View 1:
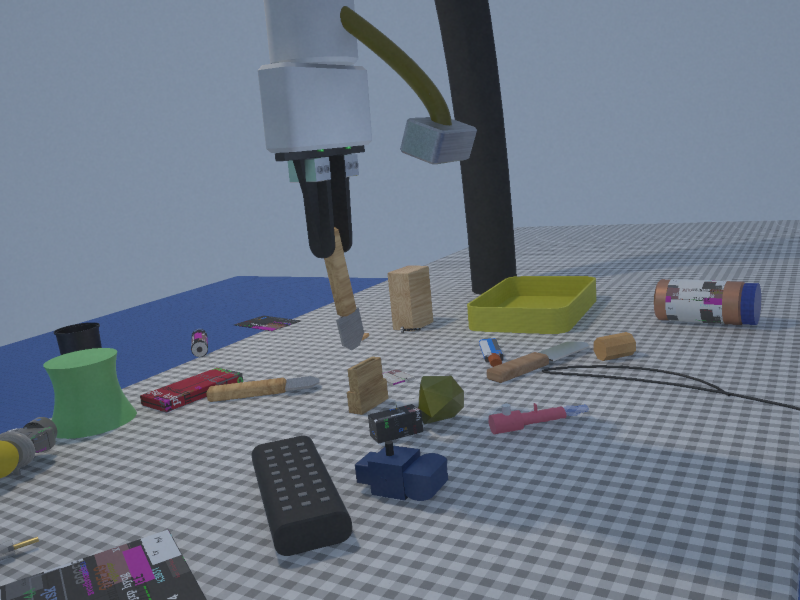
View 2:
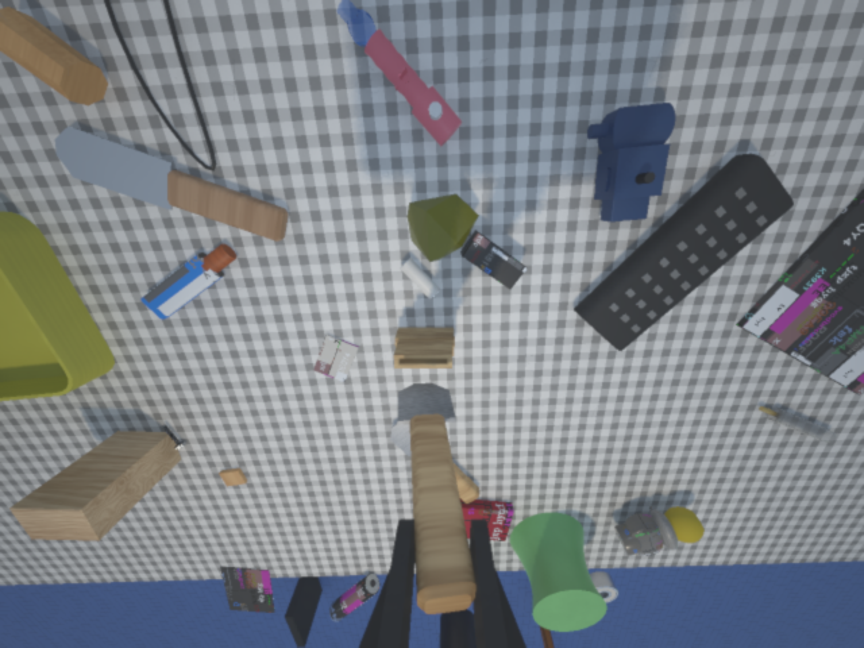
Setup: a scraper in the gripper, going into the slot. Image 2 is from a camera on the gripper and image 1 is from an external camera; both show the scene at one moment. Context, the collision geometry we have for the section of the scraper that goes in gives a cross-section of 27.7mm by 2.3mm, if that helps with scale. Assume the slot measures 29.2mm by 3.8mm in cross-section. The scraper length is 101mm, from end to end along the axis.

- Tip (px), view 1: [355, 347]
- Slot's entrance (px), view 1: [364, 363]
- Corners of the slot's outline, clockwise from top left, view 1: [352, 368], [372, 357], [376, 358], [355, 368]
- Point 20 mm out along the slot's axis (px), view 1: [361, 339]
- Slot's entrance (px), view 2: [423, 361]
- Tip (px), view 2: [422, 384]
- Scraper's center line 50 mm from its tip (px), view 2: [430, 453]
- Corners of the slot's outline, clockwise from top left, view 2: [398, 358], [447, 358], [447, 364], [398, 364]
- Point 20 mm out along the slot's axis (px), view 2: [421, 380]
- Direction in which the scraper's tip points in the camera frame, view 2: [-0.13, -0.42, 0.90]
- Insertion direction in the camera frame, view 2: [0.00, -0.38, 0.92]
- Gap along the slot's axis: 12.7 mm
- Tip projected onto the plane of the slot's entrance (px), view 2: [424, 372]
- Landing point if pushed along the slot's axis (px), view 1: [357, 362]
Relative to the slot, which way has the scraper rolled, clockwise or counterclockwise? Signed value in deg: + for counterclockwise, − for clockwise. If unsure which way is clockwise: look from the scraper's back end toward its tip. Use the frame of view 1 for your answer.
-2
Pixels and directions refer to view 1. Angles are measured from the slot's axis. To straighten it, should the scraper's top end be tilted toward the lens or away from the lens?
Away from the lens, 4 degrees.
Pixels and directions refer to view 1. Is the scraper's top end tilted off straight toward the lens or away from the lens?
Toward the lens, 4 degrees.
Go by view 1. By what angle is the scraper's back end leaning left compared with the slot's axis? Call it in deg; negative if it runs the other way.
6
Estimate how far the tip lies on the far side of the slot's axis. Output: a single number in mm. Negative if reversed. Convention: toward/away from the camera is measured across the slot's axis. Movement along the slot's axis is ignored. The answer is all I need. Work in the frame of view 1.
4.2
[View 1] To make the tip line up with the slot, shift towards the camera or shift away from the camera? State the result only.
Towards
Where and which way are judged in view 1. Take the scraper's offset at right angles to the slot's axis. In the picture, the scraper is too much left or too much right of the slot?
Too much left
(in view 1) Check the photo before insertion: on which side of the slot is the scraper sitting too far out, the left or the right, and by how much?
The left, 6.0 mm
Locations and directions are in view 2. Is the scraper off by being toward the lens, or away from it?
Away from the lens, 7.2 mm.
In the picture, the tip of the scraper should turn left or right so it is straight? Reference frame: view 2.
right
